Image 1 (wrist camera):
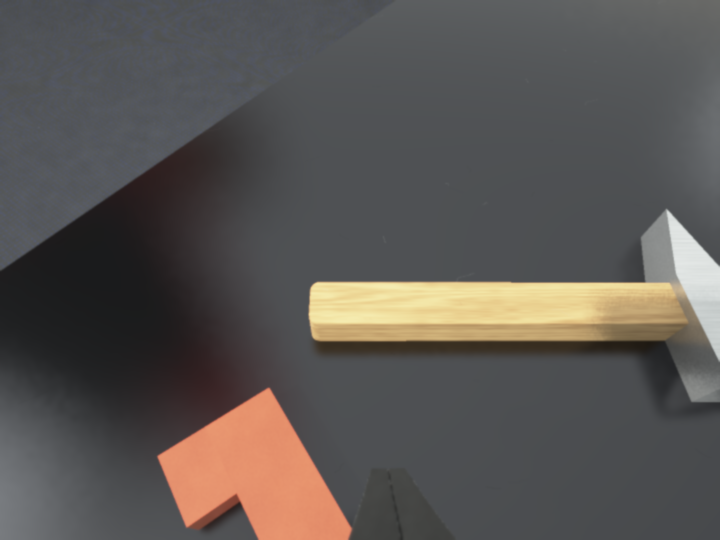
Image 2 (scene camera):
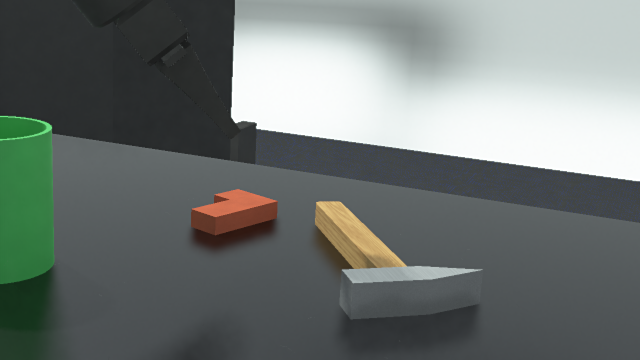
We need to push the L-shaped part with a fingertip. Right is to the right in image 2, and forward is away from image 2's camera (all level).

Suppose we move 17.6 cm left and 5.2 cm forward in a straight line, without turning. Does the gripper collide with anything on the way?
No
